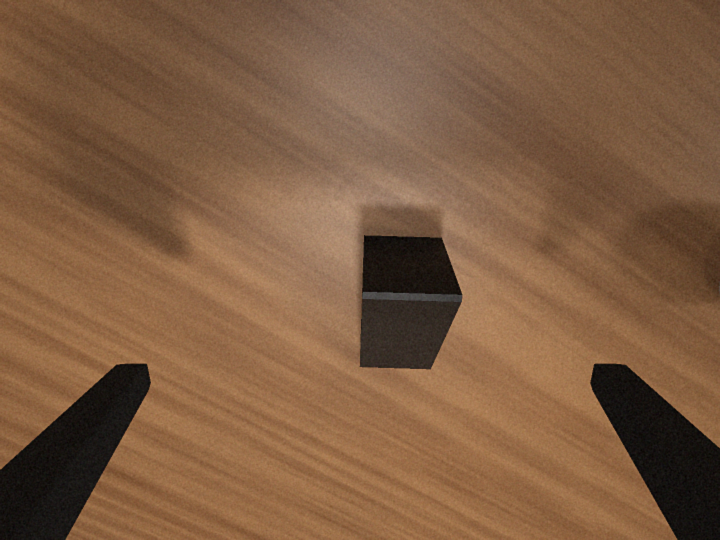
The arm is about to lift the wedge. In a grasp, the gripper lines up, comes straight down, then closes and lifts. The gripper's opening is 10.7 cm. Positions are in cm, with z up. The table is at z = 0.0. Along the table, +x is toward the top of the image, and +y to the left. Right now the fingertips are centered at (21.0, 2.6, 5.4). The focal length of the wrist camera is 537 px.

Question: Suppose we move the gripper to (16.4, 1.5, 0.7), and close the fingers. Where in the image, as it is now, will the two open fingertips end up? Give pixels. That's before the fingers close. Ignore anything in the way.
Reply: (249, 405) and (549, 405)

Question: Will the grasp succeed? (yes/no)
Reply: no

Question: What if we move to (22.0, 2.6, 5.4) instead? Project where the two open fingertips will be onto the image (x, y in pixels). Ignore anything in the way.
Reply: (142, 338) and (599, 338)

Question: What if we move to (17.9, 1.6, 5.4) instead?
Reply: (202, 470) and (607, 471)

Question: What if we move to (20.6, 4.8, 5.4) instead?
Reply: (63, 386) and (498, 386)
